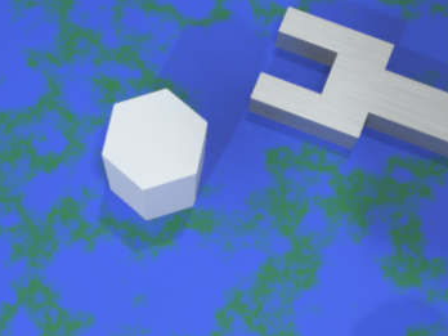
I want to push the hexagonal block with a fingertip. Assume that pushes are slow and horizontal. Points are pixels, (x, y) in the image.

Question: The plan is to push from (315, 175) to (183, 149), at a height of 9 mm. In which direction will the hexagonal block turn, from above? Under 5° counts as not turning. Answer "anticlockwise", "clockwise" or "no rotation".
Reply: anticlockwise
